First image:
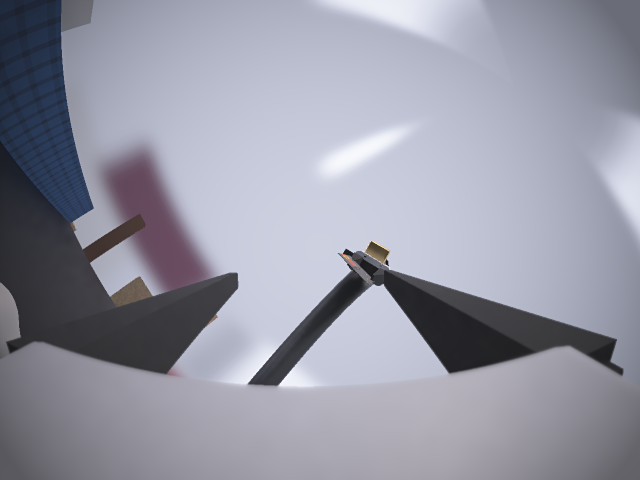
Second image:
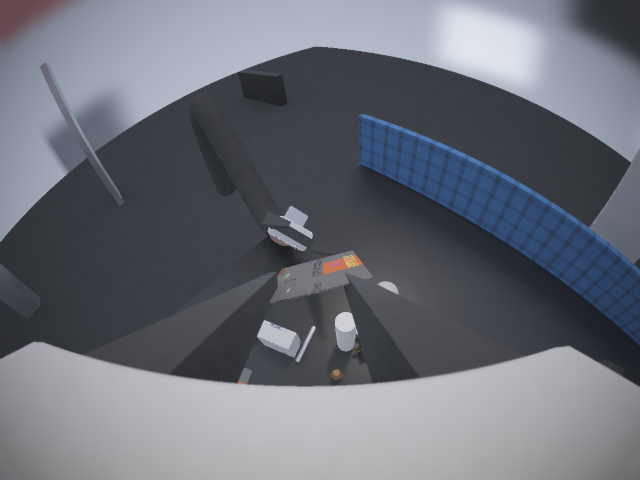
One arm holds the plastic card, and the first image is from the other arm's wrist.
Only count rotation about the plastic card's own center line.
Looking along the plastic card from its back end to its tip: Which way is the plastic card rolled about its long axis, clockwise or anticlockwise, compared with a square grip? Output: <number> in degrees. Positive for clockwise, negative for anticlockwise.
-14

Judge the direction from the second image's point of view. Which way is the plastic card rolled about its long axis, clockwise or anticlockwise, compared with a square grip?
Anticlockwise

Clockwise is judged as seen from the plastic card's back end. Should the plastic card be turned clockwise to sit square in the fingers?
Yes

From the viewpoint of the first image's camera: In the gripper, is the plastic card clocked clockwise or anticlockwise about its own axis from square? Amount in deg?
Clockwise, 14°
